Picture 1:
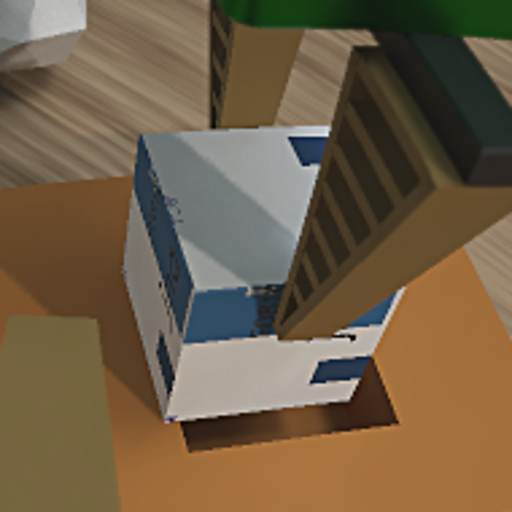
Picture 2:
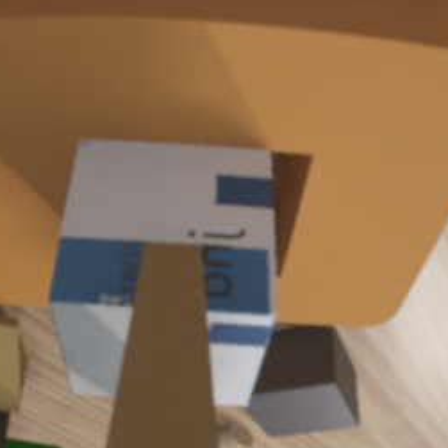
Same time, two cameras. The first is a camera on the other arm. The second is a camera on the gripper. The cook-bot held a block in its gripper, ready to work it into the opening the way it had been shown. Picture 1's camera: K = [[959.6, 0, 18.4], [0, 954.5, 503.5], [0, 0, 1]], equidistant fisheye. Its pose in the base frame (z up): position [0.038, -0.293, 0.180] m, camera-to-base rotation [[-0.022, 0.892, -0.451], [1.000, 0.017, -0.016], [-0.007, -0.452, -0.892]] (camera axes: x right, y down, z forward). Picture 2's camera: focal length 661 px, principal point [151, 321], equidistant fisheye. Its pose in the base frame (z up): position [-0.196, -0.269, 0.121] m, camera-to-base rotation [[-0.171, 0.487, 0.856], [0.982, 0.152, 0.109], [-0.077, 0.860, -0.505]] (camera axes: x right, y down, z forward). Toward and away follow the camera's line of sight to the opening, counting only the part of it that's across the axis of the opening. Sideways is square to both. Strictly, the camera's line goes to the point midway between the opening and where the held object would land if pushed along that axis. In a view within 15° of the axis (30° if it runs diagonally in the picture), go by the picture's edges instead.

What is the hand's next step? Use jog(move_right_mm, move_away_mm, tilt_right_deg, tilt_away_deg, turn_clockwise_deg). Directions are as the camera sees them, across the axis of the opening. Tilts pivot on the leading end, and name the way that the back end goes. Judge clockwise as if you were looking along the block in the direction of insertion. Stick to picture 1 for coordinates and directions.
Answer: jog(7.2, -0.1, 0, 0, 0)
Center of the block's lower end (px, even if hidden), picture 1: [233, 333]
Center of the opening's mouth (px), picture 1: [266, 345]
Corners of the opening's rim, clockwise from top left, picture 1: [136, 273], [329, 256], [399, 424], [188, 452]
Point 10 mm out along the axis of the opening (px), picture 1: [276, 316]
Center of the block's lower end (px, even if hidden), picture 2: [172, 204]
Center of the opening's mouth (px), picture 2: [199, 216]
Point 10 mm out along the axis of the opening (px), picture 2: [197, 250]
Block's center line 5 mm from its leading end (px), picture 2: [171, 221]
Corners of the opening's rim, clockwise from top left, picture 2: [94, 140], [313, 154], [281, 277], [107, 266]
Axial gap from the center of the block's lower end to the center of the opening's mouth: 0.1 mm
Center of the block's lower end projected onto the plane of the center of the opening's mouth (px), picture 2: [172, 203]
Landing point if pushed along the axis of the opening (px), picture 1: [233, 334]
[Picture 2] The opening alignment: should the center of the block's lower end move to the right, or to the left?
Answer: Right
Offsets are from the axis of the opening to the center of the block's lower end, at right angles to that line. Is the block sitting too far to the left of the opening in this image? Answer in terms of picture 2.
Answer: Yes
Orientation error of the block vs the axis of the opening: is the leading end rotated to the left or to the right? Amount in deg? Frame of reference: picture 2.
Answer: 0°
